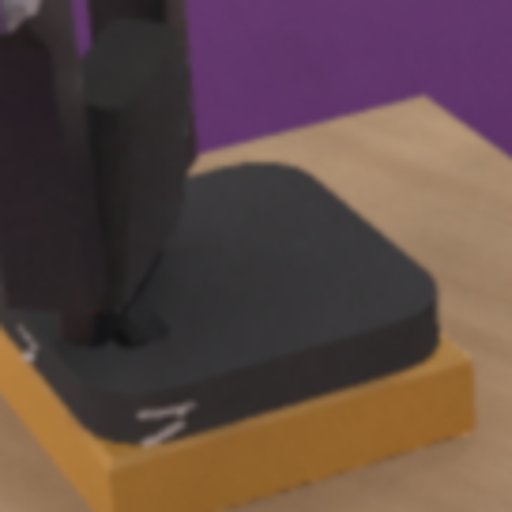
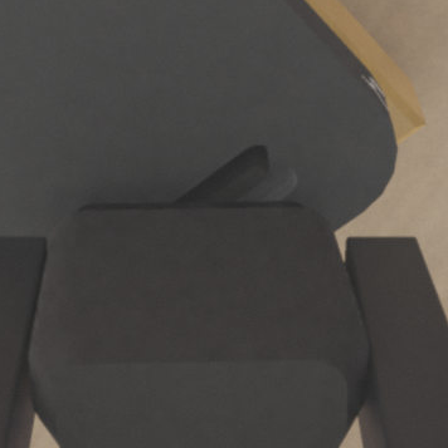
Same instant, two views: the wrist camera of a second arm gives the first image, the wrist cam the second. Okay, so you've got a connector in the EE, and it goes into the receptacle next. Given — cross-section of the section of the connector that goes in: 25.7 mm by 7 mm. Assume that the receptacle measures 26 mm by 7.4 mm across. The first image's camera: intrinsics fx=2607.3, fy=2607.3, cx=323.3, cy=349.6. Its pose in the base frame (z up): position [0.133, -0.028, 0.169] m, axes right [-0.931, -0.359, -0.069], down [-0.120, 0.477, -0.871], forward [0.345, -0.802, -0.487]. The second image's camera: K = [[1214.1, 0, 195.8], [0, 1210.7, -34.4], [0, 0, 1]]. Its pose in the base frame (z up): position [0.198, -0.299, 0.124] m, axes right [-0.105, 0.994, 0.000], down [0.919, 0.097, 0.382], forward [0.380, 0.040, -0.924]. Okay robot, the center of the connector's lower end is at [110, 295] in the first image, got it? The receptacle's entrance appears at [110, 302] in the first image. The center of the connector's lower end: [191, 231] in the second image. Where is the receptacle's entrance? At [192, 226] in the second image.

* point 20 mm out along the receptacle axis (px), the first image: [93, 162]
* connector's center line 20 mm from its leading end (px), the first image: [115, 160]
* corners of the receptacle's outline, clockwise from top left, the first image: [48, 270], [100, 256], [175, 336], [121, 351]
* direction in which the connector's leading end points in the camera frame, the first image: [-0.08, 0.83, 0.55]
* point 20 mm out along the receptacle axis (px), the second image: [191, 348]
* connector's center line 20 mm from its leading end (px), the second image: [196, 326]
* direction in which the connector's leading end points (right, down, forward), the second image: [-0.03, -0.23, 0.97]
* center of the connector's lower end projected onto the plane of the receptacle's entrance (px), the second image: [191, 225]
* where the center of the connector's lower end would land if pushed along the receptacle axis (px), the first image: [111, 302]
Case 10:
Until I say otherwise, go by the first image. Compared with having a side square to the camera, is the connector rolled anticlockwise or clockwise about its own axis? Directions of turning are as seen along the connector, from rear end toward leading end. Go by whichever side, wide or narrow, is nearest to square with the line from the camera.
clockwise
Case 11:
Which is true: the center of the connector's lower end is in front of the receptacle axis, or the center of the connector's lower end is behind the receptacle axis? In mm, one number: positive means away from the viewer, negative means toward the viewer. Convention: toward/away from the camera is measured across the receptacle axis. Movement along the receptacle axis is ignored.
0.1
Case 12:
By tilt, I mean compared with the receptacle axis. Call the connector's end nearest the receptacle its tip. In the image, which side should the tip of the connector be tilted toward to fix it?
Right
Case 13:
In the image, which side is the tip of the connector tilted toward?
Left
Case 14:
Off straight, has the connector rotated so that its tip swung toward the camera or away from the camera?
Away from the camera
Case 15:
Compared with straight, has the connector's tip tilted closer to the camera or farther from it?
Farther from the camera.
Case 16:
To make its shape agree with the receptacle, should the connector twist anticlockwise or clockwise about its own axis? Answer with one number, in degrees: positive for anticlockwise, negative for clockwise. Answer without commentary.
41
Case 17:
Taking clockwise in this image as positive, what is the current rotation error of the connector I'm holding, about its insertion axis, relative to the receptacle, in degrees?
+41°
